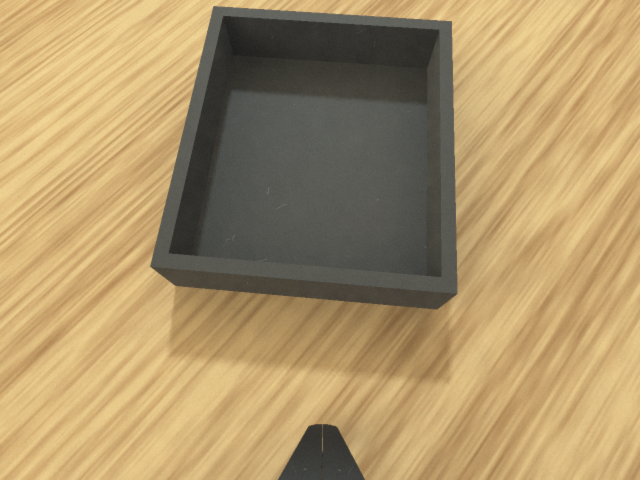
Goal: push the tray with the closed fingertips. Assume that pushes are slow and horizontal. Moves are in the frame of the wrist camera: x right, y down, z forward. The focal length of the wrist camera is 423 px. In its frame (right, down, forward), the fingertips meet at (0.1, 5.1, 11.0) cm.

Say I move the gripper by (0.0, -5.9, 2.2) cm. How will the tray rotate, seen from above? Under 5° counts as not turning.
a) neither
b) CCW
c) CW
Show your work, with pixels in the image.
The push goes from (322, 435) to (321, 212).
In the image, it goes mostly up.
The center of mass is at (318, 154).
The push's line passes through the center of mass.
Pushing up, through the center of mass, slides it with almost no turn.
Answer: a

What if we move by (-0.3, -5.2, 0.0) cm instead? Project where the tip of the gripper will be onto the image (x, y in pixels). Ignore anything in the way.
(310, 237)

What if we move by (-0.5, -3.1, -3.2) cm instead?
(297, 349)
